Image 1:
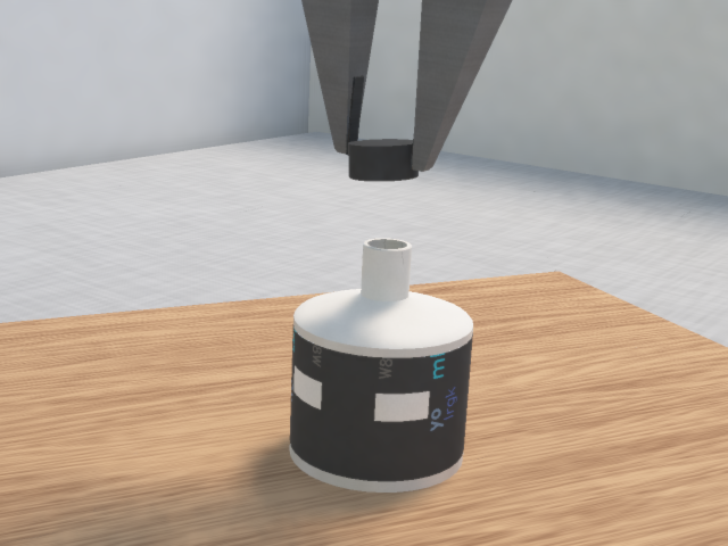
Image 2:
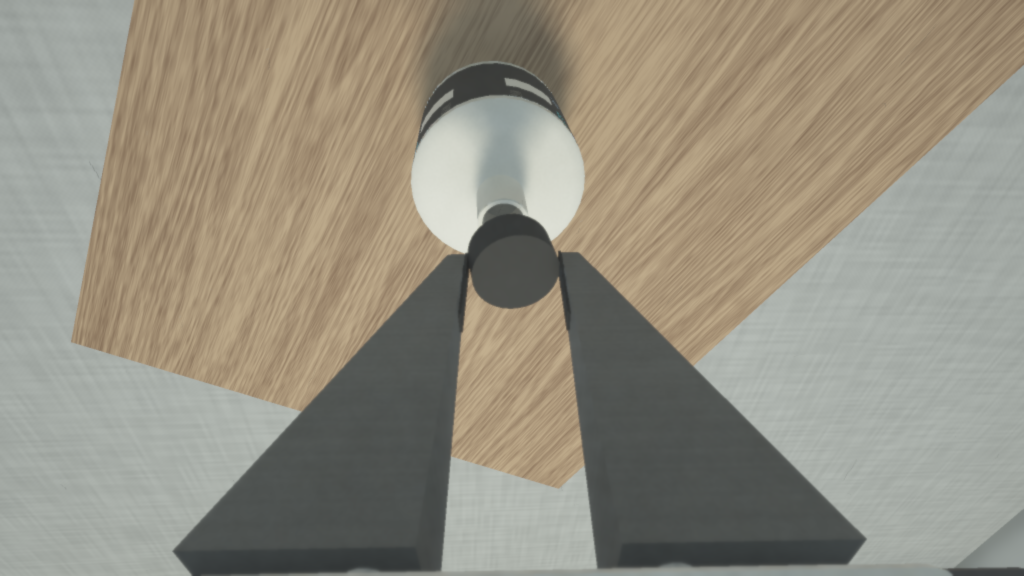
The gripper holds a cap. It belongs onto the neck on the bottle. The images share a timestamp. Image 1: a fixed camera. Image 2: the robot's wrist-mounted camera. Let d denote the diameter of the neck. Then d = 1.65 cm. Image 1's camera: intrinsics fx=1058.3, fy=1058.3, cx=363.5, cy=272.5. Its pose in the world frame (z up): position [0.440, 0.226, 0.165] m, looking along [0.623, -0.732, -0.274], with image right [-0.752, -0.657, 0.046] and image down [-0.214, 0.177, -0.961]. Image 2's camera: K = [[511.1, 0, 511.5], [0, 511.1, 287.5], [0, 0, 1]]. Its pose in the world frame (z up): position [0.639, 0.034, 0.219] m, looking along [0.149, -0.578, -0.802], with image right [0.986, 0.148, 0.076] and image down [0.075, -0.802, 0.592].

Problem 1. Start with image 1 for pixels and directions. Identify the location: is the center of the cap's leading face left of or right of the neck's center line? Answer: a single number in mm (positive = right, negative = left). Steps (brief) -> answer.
Leading end at x=383, y=176, neck at x=387, y=244
Gap along the axis ≈ 23.6 mm
Pushed straight on, it lands at x=380, y=246
Its miss has a component of 7.1 px left
Scale that way ≈ 2.98 px/mm
Offset = 7.1 / 2.98 = 2.4 mm
=> -2.4

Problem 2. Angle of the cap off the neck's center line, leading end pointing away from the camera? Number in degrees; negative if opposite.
-3

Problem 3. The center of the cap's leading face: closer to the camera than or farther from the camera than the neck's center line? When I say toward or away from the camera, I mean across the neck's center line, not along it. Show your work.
Image 1: leading end at x=383, y=176, neck at x=387, y=244
Image 2: leading end at x=509, y=250, neck at x=503, y=222
Let g be the gap along the axis, d the offset away from image 1's camera, and s the offset to the right in image 1
s ≈ -2.4 mm
In image 1 it looks 21.9 mm out along the axis: 0.97 g + 0.25 d = 21.9
In image 2 it looks 7.7 mm out along the axis: 0.49 g + 0.79 d + 0.37 s = 7.7
Solving: g = 23.5 mm, d = -3.7 mm
=> Closer

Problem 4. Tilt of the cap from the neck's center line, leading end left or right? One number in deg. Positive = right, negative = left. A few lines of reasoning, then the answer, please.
Leading end at x=383, y=176
10 mm back along its center line: x=383, y=146
If it were straight, that would be at x=385, y=146
The difference has a component of 2.2 px left
At about 3.07 px/mm, that's 2.2 / 3.07 = 0.7 mm
Its rear end leans asin(0.7 / 10) = 4° that way, so its leading end points right
=> 4

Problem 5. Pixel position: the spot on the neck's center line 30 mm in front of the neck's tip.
x=392, y=156

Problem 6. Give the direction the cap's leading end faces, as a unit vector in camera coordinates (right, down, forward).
[0.02, 0.97, 0.22]

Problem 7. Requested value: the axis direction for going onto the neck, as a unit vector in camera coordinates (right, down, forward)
[-0.05, 0.96, 0.27]

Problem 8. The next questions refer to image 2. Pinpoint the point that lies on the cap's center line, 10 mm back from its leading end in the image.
x=515, y=271

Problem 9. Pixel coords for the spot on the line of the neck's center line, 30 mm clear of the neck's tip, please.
x=510, y=277

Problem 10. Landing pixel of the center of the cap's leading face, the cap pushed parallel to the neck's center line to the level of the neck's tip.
x=503, y=209
